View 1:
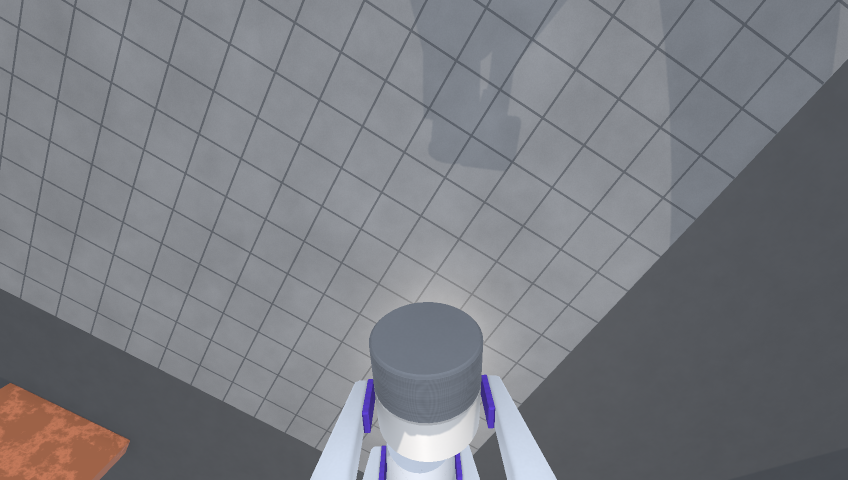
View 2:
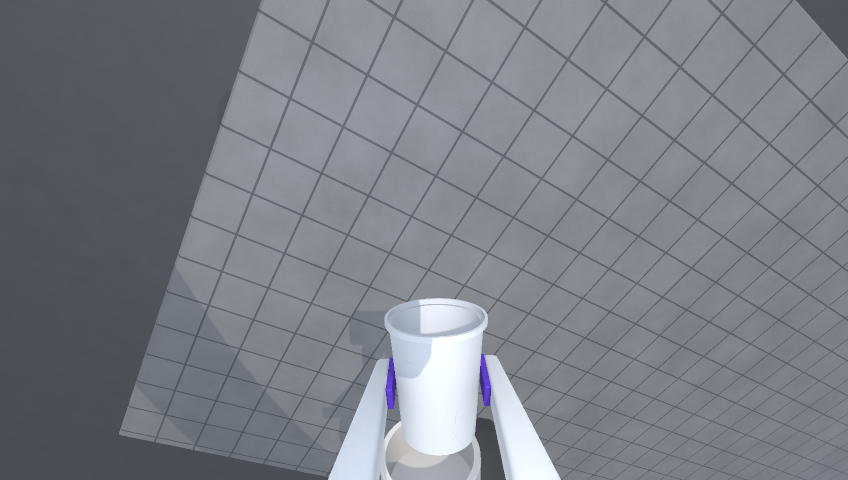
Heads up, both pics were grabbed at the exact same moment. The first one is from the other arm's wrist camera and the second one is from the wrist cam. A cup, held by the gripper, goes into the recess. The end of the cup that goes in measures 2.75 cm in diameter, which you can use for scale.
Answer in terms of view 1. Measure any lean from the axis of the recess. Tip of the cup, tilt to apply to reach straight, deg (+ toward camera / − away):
-13°
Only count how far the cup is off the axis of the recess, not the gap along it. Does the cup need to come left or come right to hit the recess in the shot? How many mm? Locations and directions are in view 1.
Right, 4.0 mm
